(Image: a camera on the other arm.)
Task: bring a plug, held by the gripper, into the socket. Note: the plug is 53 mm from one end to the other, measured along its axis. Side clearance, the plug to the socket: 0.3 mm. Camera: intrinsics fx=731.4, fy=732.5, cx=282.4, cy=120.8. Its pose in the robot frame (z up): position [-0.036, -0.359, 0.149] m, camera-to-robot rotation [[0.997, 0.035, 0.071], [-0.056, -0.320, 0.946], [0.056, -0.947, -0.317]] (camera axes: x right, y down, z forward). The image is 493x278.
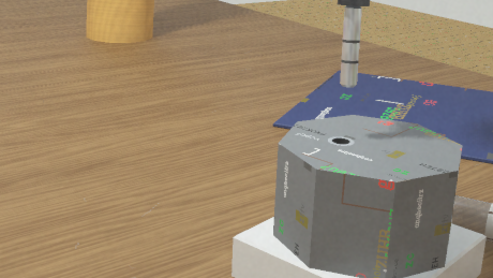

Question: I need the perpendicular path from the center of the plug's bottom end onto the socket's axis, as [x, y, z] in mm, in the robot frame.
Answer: [-1.8, -4.9, 0.0]
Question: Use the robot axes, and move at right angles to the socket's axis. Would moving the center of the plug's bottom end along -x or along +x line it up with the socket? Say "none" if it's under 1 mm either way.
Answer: -x
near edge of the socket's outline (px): x=340, y=144
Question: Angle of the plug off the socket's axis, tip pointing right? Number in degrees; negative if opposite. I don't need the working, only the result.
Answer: 1
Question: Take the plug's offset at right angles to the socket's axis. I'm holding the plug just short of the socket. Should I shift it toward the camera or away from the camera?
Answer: I should shift it toward the camera.
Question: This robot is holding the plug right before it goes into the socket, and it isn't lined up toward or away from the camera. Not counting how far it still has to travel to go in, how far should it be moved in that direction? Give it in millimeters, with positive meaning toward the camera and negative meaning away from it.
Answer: +5.2 mm
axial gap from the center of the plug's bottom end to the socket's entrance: 20.0 mm
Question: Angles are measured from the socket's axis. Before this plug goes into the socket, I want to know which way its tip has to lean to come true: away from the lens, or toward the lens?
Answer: Away from the lens
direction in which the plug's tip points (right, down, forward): [-0.04, 0.97, 0.22]
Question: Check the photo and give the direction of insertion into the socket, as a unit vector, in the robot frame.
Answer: [0.00, 0.00, -1.00]
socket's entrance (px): x=340, y=141
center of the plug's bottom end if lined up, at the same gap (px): x=345, y=89
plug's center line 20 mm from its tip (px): x=351, y=32
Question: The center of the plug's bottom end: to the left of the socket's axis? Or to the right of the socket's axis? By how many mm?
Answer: 0.9 mm right
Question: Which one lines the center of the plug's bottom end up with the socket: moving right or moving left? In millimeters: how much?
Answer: 0.9 mm left
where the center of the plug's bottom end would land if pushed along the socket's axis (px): x=343, y=136
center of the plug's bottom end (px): x=348, y=86
